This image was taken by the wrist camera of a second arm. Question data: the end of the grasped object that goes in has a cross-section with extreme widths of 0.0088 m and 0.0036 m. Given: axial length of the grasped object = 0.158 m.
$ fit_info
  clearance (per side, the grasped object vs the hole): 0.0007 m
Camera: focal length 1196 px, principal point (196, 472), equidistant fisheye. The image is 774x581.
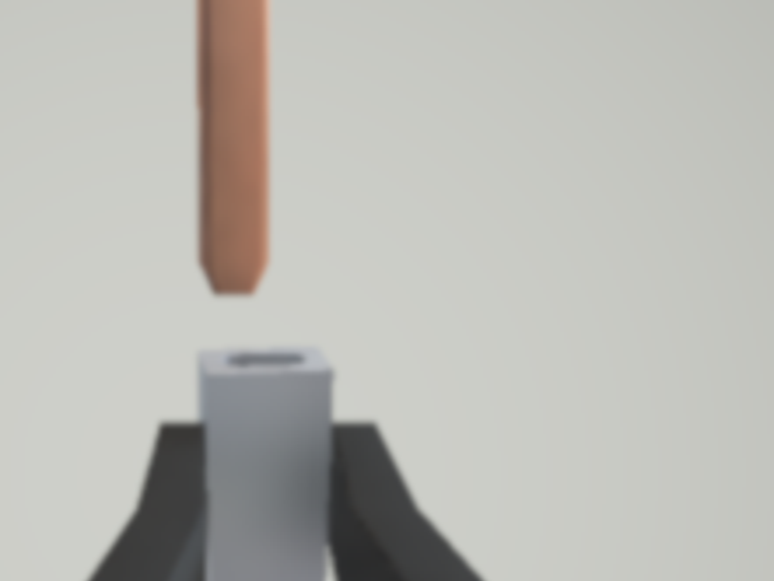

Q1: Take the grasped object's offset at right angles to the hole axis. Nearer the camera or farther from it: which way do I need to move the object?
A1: Nearer the camera.

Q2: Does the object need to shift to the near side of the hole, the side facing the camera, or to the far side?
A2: near

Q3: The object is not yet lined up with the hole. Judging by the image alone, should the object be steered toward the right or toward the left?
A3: Toward the right

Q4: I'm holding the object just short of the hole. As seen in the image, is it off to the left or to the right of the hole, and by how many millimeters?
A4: To the left, 3.7 mm

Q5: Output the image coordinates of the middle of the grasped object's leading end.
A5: (234, 293)

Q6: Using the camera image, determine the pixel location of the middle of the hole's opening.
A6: (264, 359)

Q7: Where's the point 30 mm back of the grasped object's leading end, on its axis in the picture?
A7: (233, 53)

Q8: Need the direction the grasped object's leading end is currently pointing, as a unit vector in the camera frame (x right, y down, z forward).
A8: [0.01, 0.92, 0.39]

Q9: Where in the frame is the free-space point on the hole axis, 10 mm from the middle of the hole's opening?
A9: (264, 279)

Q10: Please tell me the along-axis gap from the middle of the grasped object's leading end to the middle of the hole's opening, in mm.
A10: 6.2 mm

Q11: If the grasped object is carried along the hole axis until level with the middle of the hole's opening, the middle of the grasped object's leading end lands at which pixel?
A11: (234, 341)

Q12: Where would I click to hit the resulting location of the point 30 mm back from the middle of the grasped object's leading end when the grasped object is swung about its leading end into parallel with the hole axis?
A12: (233, 53)

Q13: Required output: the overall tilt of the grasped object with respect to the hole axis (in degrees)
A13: 0°
